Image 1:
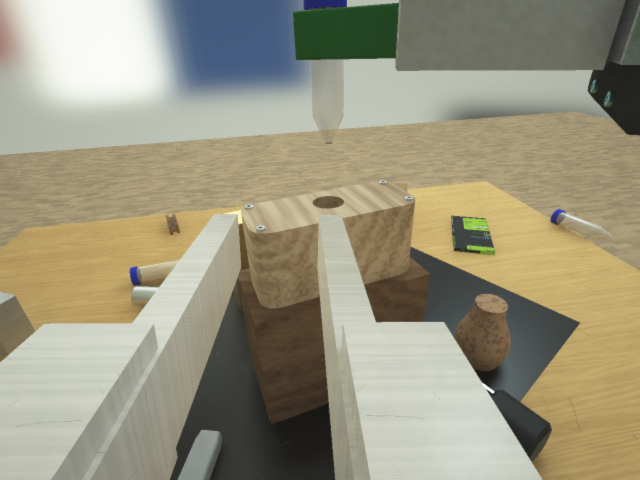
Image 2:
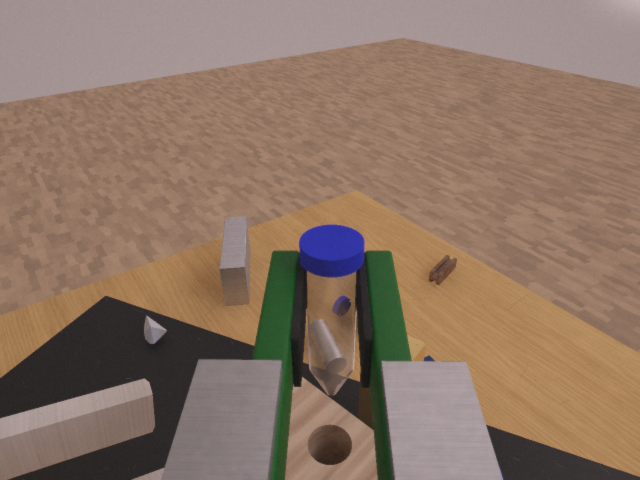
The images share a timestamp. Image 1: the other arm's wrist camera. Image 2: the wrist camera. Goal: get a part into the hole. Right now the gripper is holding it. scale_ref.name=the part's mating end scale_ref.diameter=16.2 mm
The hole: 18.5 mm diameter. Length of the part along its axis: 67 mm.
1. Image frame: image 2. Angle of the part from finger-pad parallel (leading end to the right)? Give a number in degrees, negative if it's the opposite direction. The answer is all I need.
0
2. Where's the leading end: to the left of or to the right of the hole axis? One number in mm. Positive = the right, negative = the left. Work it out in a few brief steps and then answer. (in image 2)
Leading end at (331, 391), hole at (329, 444)
Gap along the axis ≈ 34.1 mm
Pushed straight in, it lands at (331, 446)
Its miss has a component of 1.3 px to the right
Scale that way ≈ 2.42 px/mm
Offset = 1.3 / 2.42 = 0.5 mm
Answer: 0.5
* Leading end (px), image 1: (328, 143)
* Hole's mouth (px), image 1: (328, 202)
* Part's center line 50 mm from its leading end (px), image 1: (325, 35)
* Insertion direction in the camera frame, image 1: [0.04, 0.87, 0.49]
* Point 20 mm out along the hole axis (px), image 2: (329, 413)
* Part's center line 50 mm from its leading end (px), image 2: (331, 285)
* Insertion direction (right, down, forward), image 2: [0.01, 0.84, 0.55]
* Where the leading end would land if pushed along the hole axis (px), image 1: (330, 202)
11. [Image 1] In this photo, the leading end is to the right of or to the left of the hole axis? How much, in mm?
Right, 1.1 mm
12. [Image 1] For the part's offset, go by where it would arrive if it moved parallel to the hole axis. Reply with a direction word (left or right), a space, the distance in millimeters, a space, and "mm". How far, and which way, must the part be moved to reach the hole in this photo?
left 1.1 mm
